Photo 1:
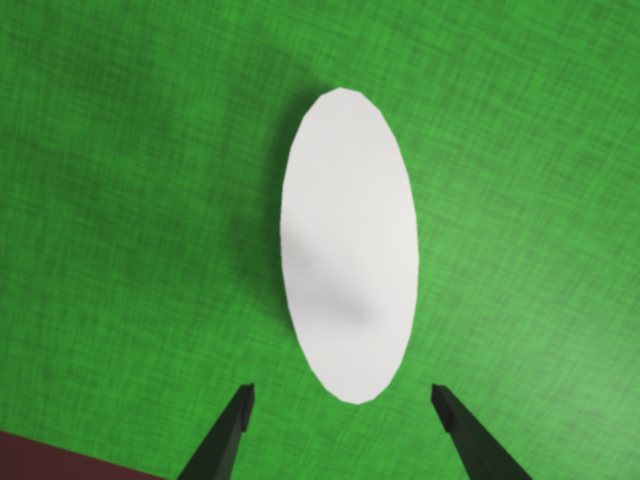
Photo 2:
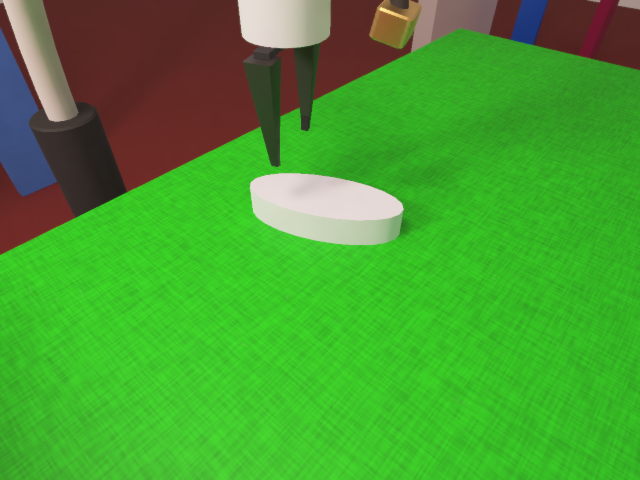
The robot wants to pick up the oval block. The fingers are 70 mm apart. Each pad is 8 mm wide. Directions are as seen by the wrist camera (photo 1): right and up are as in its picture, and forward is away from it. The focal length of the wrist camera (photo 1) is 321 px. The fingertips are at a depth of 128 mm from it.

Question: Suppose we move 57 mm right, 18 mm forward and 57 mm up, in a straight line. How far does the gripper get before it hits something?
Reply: All the way

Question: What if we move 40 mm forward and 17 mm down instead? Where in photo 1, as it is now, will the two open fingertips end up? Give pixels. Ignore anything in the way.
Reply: (270, 388) and (404, 388)

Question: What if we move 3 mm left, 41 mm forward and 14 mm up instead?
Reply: (264, 327) and (397, 328)
